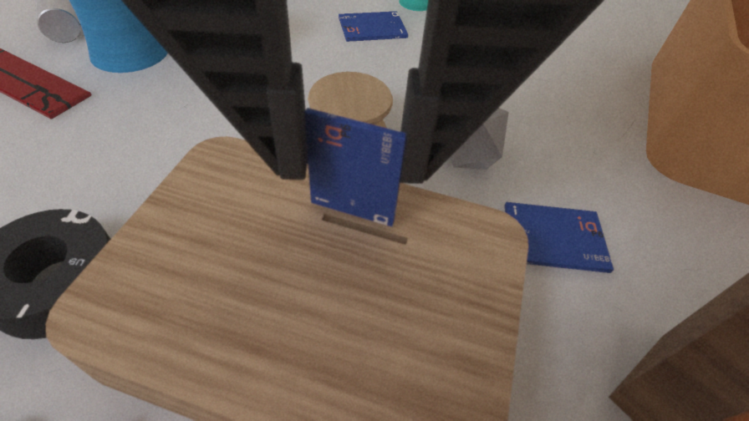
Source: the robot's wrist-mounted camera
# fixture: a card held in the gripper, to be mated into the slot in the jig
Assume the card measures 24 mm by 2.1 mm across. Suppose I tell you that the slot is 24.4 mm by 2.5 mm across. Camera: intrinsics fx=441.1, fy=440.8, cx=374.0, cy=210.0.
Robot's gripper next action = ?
Move the card 3.6 mm right and 5.0 mm towards the camera. Then guide it straight in.
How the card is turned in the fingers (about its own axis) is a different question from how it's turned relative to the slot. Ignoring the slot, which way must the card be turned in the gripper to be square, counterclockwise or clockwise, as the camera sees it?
It must be turned counterclockwise in the gripper.
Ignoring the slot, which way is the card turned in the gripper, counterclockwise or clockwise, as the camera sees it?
It's turned clockwise in the gripper.
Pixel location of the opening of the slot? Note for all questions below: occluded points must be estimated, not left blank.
(364, 228)
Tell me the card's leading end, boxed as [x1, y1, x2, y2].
[311, 198, 394, 227]
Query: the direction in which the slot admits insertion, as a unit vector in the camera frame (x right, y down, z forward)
[-0.06, 0.63, 0.77]
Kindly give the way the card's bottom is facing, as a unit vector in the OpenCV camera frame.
[-0.06, 0.63, 0.77]
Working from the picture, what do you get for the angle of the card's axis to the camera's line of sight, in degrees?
39°
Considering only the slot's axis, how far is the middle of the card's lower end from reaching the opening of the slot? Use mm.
0.8 mm
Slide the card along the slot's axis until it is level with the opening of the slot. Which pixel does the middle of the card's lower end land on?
(352, 214)
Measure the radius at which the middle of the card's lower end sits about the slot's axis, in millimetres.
6.1 mm
